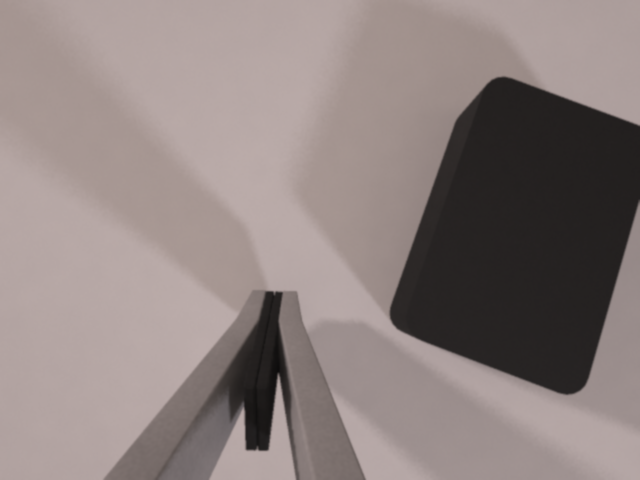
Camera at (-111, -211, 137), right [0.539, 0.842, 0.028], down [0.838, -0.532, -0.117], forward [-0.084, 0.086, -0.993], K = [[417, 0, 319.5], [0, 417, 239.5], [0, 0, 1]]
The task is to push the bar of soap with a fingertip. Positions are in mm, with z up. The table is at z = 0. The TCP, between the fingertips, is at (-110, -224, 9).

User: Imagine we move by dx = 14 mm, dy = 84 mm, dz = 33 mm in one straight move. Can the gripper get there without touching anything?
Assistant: No

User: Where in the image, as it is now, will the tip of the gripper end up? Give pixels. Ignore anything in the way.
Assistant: (592, 183)

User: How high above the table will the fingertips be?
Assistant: 42 mm

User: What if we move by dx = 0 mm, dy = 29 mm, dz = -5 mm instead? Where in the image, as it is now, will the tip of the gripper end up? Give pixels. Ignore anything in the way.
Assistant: (353, 265)

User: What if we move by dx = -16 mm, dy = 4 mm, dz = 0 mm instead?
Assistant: (258, 263)

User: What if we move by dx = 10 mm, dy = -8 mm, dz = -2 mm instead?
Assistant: (270, 356)
